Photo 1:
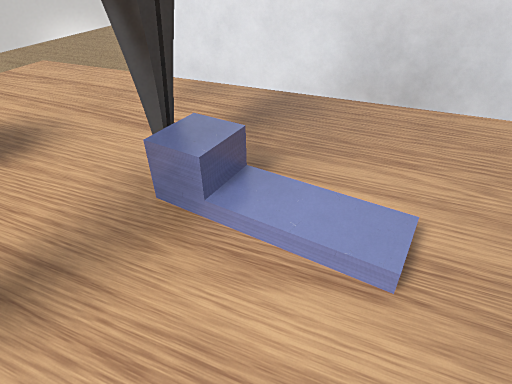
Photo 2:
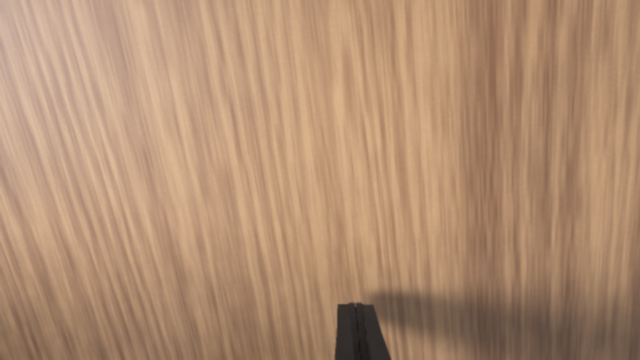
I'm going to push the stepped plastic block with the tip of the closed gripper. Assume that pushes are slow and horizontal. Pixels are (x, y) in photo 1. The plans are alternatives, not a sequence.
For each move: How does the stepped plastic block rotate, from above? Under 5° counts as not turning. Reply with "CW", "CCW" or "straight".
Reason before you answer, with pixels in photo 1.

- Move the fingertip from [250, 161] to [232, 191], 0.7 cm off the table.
Center of mass: [245, 186]
Looking along the push, its line passes 1.1 cm right of the center of mass.
Pushing on the right turns it counterclockwise.
Answer: CCW

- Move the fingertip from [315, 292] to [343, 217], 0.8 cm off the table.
Center of mass: [245, 186]
Looking along the push, its line passes 6.6 cm right of the center of mass.
Pushing on the right turns it counterclockwise.
Answer: CCW
